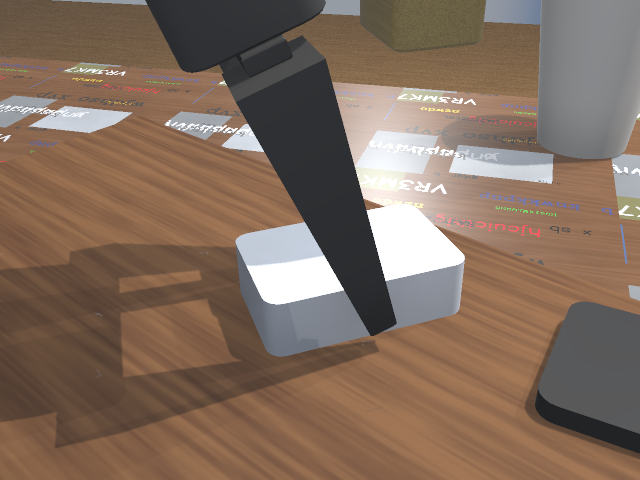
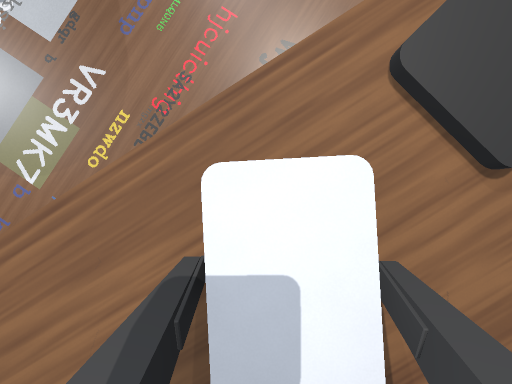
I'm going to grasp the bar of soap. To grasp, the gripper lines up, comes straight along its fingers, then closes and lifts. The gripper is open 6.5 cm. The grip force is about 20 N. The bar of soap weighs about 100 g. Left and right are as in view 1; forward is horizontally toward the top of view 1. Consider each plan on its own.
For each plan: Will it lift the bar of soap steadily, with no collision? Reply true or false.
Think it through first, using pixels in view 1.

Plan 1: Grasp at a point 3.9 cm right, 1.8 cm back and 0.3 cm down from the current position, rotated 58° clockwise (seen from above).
Open fingertips: (403, 344) and (488, 273)
Their height above the table: 0.7 cm
Way in: clear.
The fingers overlap it by 2.2 cm from their tips.
They meet a corner or a slope.
That's too steep for friction to hold.
Answer: false

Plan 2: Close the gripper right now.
Open fingertips: (332, 241) and (378, 321)
Their height above the table: 1.0 cm
Way in: clear.
The fingers overlap it by 1.9 cm from their tips.
Width at the pads: 5.7 cm
Once gripped, the pads press on it head-on.
Weight: about 100 g
Center of mass: (347, 273)
The pads can hold that.
Answer: true

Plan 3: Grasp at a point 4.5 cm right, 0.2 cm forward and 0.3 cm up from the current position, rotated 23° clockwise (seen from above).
Open fingertips: (457, 312) and (452, 230)
Their height above the table: 1.3 cm
Way in: clear.
The fingers overlap it by 1.5 cm from their tips.
They meet a corner or a slope.
That's too steep for friction to hold.
Answer: false

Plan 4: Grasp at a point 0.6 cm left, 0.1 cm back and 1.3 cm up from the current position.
Open fingertips: (320, 220) and (364, 298)
Their height above the table: 2.3 cm
Way in: clear.
The fingers overlap it by 0.5 cm from their tips.
Width at the pads: 5.7 cm
Once gripped, the pads press on it head-on.
Weight: about 100 g
Center of mass: (347, 273)
The pads can hold that.
Answer: true

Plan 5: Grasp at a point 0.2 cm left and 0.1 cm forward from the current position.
Open fingertips: (329, 241) and (374, 320)
Their height above the table: 1.0 cm
Way in: clear.
The fingers overlap it by 1.9 cm from their tips.
Width at the pads: 5.7 cm
Once gripped, the pads press on it head-on.
Weight: about 100 g
Center of mass: (347, 273)
The pads can hold that.
Answer: true

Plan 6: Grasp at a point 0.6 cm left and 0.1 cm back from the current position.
Open fingertips: (321, 243) and (365, 324)
Their height above the table: 1.0 cm
Way in: clear.
The fingers overlap it by 1.9 cm from their tips.
Width at the pads: 5.7 cm
Once gripped, the pads press on it head-on.
Weight: about 100 g
Center of mass: (347, 273)
The pads can hold that.
Answer: true
